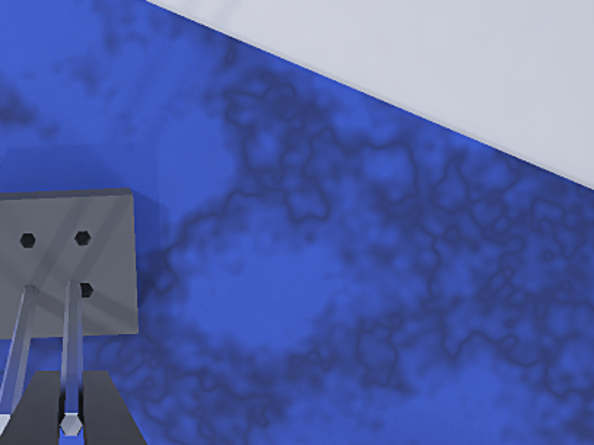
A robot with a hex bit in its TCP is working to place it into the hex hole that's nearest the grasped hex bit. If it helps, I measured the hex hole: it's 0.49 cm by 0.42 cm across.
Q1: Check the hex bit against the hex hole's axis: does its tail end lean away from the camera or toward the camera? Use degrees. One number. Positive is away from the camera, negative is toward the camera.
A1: -1
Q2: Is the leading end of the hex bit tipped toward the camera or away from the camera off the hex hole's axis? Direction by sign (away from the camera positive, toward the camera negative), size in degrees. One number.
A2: 1
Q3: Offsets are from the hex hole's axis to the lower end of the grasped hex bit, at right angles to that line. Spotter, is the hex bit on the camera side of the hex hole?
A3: Yes
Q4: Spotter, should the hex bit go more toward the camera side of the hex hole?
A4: No
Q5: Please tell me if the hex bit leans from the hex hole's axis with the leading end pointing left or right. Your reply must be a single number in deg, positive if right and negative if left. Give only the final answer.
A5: 0
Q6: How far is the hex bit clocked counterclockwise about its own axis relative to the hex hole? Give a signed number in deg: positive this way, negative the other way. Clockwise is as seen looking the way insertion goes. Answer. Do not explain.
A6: -2
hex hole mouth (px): (85, 290)
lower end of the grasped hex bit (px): (73, 286)
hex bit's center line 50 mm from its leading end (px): (72, 350)
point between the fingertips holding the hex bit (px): (71, 386)
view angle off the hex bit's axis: 16 degrees
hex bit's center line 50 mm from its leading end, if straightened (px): (74, 353)
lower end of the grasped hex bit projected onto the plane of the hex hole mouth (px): (73, 286)
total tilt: 1 degree
